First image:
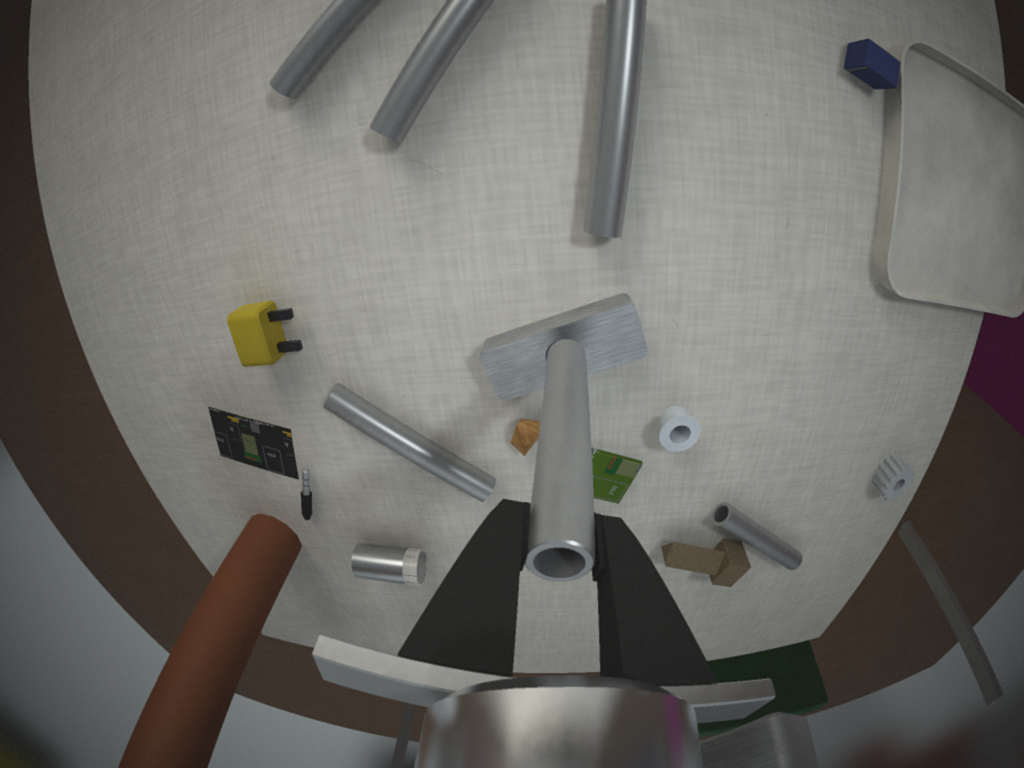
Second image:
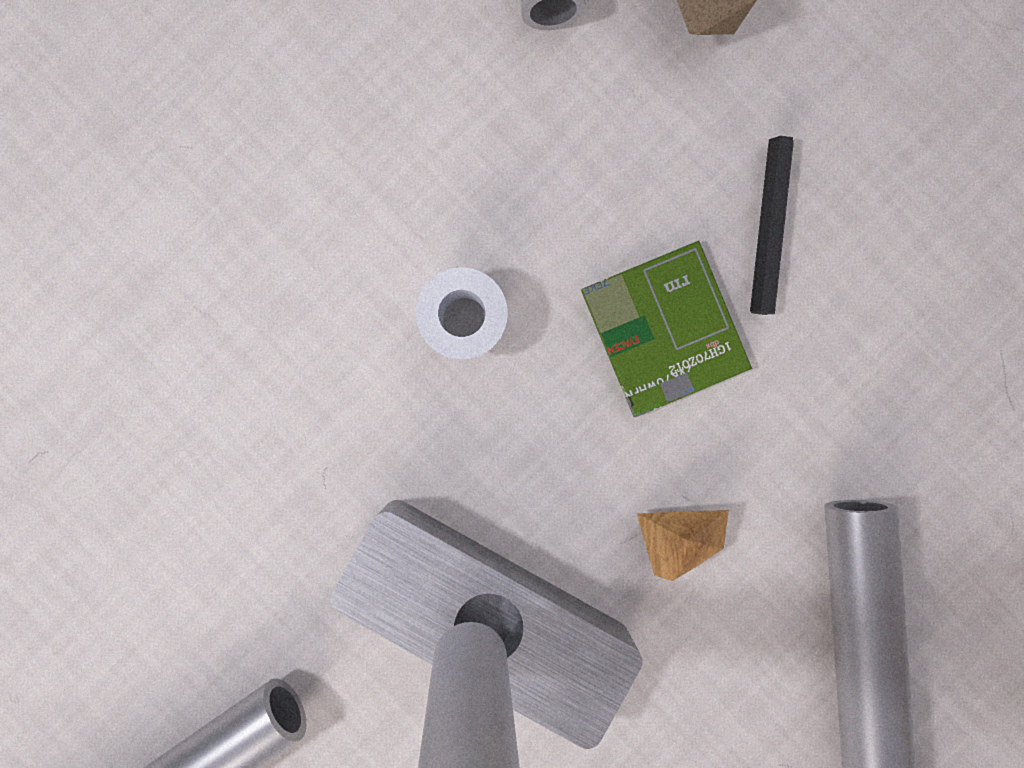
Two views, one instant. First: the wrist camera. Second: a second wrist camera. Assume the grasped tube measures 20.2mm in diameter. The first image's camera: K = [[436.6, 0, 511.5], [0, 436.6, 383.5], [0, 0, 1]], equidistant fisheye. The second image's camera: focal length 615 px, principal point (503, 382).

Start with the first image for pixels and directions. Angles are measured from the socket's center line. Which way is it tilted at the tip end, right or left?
right

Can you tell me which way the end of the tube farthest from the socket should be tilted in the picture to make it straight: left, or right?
Right

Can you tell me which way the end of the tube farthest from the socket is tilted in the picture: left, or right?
Left

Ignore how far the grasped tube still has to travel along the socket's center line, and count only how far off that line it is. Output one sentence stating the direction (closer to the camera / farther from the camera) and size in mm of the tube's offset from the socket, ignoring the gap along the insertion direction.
The tube is 5.7 mm closer to the camera.

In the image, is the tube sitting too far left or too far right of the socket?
Right

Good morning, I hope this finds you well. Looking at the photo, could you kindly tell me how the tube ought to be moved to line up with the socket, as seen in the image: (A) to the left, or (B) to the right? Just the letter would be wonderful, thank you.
A
